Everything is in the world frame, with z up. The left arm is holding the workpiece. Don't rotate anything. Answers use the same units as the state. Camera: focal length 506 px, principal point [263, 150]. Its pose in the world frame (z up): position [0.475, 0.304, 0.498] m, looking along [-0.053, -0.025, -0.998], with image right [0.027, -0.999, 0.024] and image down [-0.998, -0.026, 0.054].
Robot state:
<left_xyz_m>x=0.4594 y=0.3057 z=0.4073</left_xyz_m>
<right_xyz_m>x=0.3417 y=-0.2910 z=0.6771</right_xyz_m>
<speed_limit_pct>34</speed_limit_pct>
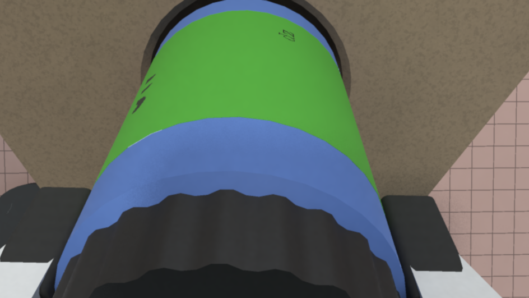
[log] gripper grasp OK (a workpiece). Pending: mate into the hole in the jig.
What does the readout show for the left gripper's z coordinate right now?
0.4073
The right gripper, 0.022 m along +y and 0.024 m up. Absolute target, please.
x=0.3417 y=-0.2690 z=0.7011
